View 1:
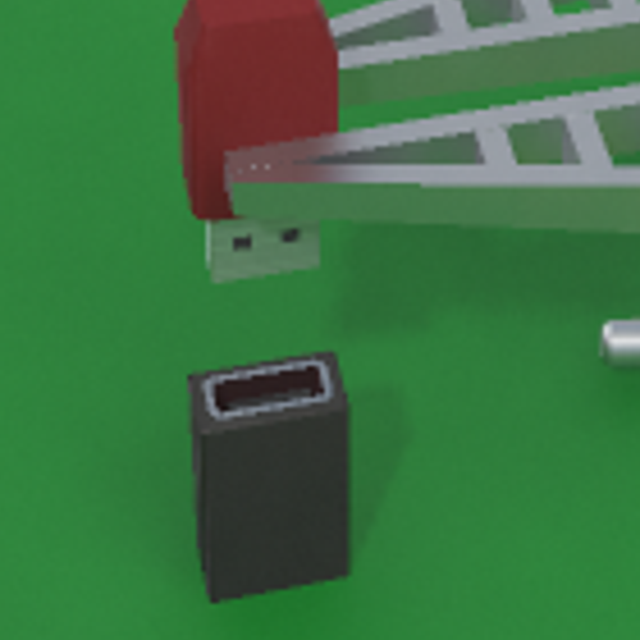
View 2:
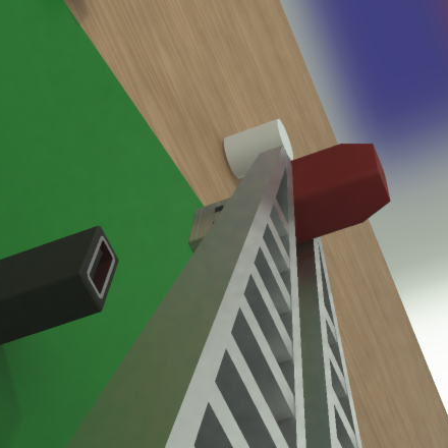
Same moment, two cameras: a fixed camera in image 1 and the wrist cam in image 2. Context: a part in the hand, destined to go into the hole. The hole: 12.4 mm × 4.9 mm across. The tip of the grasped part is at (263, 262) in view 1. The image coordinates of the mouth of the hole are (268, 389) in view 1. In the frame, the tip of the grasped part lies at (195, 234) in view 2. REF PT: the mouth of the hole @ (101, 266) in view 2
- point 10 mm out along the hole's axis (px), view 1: (266, 328)
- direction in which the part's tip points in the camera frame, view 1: [-0.11, 0.79, 0.60]
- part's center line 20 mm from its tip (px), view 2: (291, 202)
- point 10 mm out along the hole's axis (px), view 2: (147, 250)
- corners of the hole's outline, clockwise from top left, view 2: (102, 239), (113, 258), (100, 295), (88, 275)
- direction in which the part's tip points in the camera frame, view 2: [-0.93, 0.34, 0.13]
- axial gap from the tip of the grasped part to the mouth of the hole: 20 mm
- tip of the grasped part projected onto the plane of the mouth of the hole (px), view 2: (101, 266)
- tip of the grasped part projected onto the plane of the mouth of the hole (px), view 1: (267, 389)

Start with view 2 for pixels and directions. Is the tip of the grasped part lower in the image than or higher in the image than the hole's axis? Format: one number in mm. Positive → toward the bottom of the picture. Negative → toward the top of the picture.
0

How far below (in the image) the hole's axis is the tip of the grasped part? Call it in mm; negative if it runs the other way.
0

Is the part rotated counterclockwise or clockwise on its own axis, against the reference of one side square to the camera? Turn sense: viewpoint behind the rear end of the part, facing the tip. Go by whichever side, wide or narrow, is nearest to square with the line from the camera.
counterclockwise
